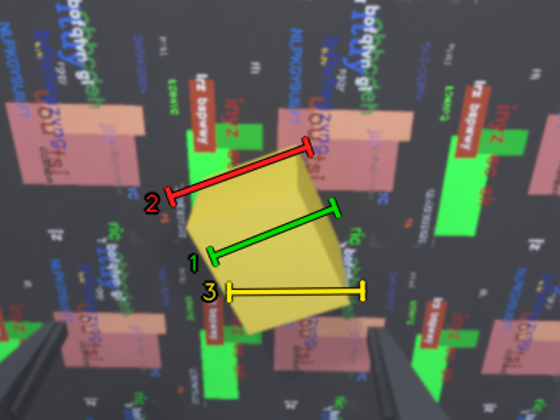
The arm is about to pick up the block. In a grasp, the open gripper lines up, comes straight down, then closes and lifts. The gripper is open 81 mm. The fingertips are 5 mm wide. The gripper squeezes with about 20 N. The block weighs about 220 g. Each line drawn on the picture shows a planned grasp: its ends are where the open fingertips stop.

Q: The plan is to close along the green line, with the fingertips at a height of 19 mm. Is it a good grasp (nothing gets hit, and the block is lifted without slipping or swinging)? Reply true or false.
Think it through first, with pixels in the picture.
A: Open fingertips: (212, 256) and (335, 207)
Way in: clear.
The fingers overlap it by 33 mm from their tips.
Width at the pads: 60 mm
Once gripped, the pads press on it head-on.
Weight: about 220 g
Center of mass: (272, 238), 1 mm horizontally from the middle of where it's gripped
The pads can hold that.
Answer: true
